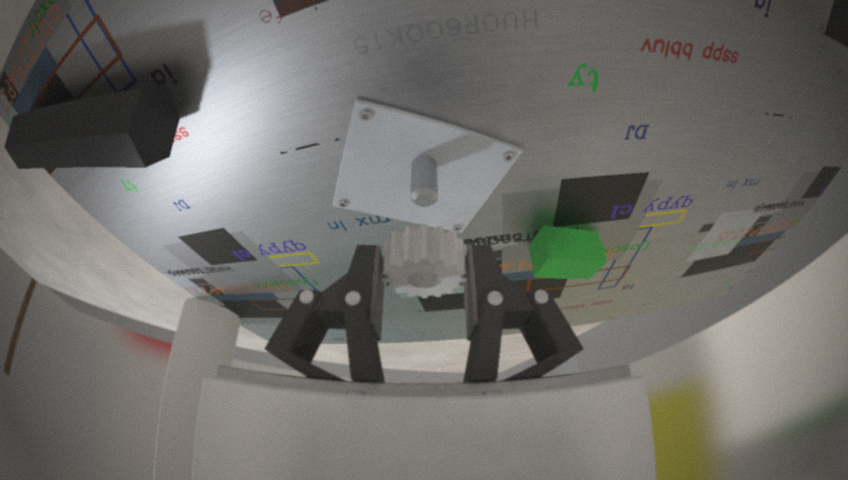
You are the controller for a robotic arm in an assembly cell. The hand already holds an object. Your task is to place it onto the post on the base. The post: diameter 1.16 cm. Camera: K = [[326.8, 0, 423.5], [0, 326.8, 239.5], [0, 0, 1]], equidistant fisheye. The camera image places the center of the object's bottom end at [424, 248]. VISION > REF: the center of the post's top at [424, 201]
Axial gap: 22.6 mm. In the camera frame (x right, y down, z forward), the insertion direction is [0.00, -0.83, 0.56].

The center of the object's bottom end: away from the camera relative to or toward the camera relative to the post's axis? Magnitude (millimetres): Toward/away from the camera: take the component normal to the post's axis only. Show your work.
Leading end at [424, 248], post at [424, 201]
Gap along the axis ≈ 22.6 mm
Pushed straight on, it lands at [424, 202]
Its miss has a component of 1.3 px away from the camera
Scale that way ≈ 1.59 px/mm
Offset = 1.3 / 1.59 = 0.8 mm
Answer: Away, 0.8 mm
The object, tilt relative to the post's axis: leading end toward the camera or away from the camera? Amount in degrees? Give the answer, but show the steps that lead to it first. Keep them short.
Leading end at [424, 248]
10 mm back along its center line: [424, 272]
If it were straight, that would be at [424, 272]
The difference has a component of 0.0 px away from the camera
At about 1.34 px/mm, that's 0.0 / 1.34 = 0.0 mm
Its back end leans asin(0.0 / 10) = 0° that way
Answer: 0°
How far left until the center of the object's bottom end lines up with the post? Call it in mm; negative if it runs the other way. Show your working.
Leading end at [424, 248], post at [424, 201]
Gap along the axis ≈ 22.6 mm
Pushed straight on, it lands at [424, 202]
Its miss has a component of 0.0 px left
Scale that way ≈ 2.43 px/mm
Offset = 0.0 / 2.43 = 0.0 mm
Answer: 0.0
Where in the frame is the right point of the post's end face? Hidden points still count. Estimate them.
[433, 201]
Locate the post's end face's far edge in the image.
[424, 207]
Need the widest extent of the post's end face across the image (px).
18 px
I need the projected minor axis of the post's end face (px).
12 px
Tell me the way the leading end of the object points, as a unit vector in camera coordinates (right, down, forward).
[0.00, -0.83, 0.56]
